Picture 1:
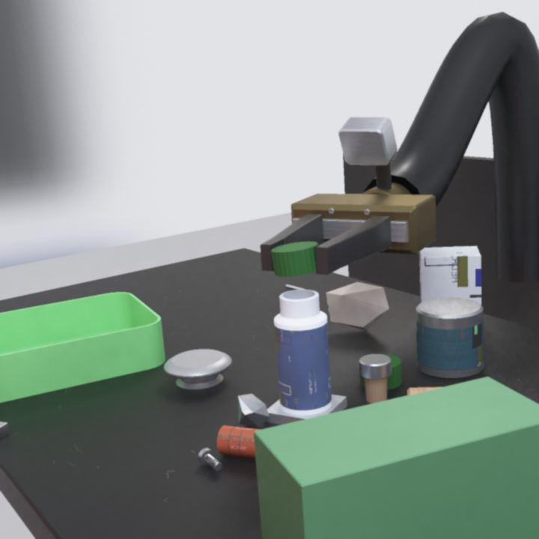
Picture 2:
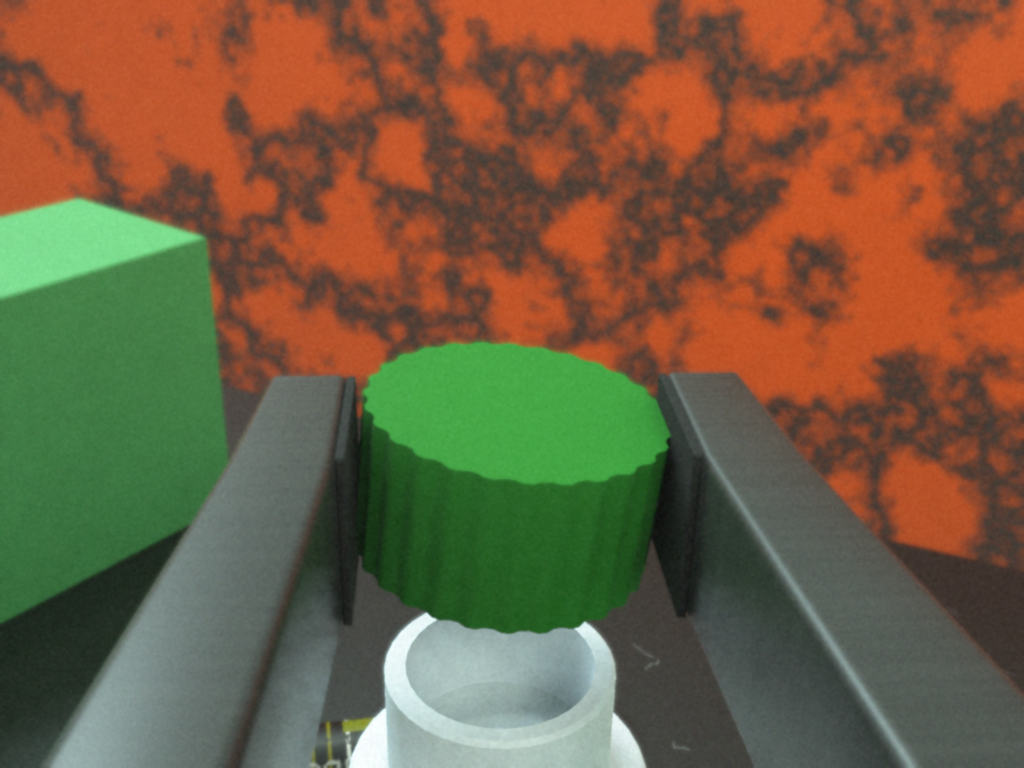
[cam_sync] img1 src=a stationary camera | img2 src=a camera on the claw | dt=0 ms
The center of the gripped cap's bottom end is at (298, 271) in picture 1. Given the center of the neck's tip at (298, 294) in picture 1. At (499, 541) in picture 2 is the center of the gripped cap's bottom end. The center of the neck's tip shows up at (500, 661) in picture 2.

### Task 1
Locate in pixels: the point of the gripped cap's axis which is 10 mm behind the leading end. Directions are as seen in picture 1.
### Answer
(296, 258)

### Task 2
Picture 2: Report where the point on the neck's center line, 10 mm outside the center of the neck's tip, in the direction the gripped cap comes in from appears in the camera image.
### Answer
(501, 600)

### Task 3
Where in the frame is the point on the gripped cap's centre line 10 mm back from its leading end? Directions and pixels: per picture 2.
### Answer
(509, 473)

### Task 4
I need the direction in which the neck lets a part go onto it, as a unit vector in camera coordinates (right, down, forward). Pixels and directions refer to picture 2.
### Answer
[-0.02, 0.90, 0.43]

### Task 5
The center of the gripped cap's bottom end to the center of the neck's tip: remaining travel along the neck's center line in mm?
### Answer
19.2 mm

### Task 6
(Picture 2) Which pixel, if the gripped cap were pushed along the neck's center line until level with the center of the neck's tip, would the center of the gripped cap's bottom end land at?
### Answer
(497, 663)

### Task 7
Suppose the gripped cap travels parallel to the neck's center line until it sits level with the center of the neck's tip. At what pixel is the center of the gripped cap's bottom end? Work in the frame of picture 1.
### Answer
(299, 294)

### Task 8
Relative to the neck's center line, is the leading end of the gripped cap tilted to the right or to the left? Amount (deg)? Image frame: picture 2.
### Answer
5.8° left

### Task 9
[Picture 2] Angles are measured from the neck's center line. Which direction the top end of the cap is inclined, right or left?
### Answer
It is inclined to the right.

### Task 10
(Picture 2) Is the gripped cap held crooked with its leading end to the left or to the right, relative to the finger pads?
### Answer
Left

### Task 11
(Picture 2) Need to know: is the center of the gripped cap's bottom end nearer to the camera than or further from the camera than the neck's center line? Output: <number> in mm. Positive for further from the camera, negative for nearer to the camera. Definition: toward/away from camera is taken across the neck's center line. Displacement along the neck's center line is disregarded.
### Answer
-0.3

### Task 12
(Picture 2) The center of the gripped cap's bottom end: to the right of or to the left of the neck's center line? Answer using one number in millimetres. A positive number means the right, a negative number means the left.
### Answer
-0.4

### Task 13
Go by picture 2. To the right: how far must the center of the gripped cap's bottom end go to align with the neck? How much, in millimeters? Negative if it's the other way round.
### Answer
0.4

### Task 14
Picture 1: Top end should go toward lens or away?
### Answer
toward
